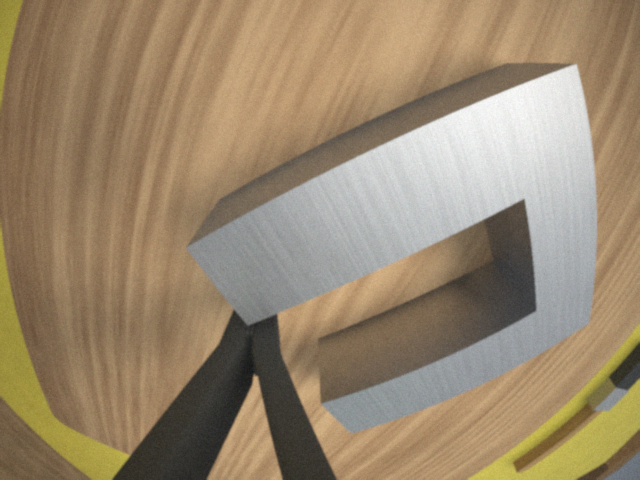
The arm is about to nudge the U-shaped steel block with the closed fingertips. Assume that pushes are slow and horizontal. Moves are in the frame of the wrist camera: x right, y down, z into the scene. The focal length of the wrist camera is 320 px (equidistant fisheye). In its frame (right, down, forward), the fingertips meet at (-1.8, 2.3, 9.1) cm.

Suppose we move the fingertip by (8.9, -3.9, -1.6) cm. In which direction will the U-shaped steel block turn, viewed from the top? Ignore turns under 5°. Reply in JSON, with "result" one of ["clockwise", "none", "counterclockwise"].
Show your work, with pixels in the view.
The push goes from (260, 318) to (563, 186).
In the view, it goes mostly right.
The center of mass is at (455, 261). Projected to the push's height, it's at (457, 265).
The push's line passes above the center of mass.
Pushing right, above the center of mass, turns it clockwise.
Answer: {"result": "clockwise"}
